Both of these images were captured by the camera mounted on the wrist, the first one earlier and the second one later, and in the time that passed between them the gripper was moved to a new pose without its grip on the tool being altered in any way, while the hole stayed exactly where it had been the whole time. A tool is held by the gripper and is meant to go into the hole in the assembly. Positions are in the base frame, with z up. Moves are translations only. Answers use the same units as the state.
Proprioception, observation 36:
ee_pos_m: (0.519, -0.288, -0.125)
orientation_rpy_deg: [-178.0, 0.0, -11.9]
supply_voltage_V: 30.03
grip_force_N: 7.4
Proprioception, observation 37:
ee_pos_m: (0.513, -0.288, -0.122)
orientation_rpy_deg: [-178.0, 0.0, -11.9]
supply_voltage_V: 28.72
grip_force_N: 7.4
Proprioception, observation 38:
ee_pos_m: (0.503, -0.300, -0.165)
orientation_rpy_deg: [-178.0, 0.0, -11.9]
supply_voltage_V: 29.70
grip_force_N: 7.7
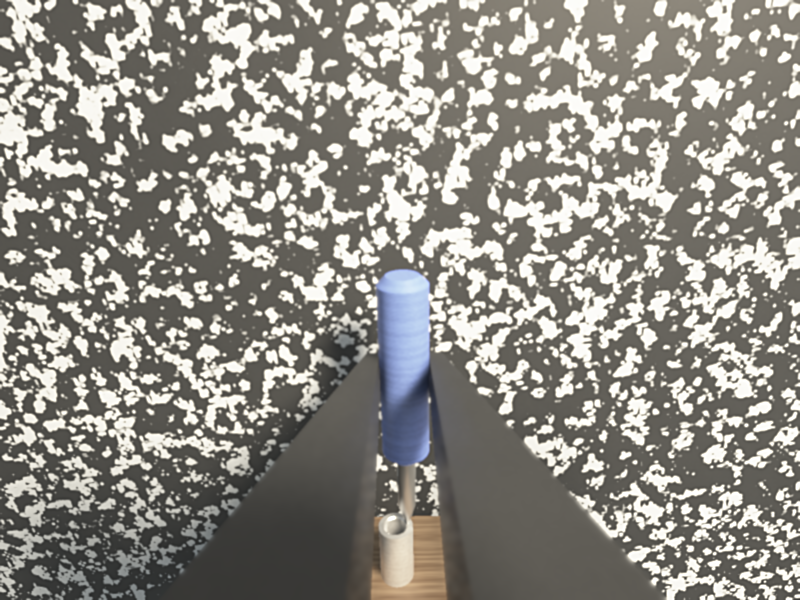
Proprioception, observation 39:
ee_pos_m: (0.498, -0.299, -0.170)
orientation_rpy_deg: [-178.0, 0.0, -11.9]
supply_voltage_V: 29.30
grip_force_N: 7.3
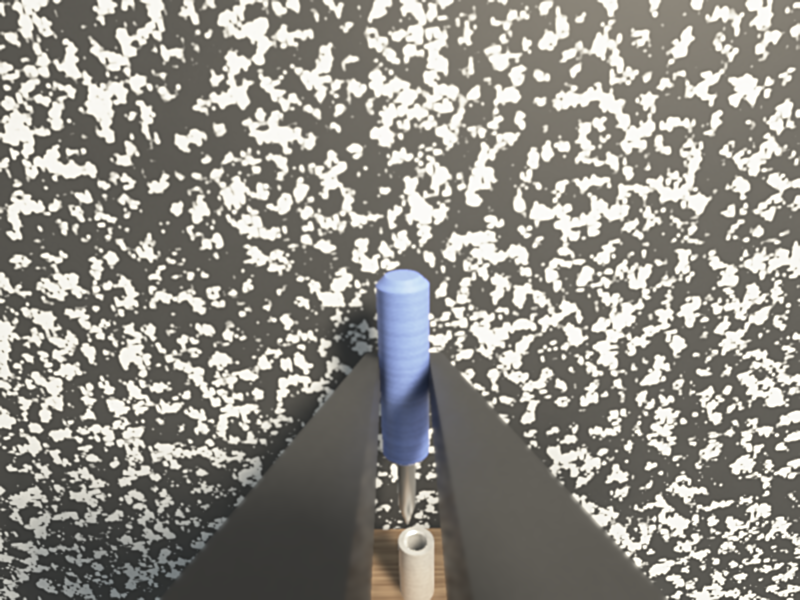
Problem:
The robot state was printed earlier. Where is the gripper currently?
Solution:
(0.498, -0.299, -0.170)
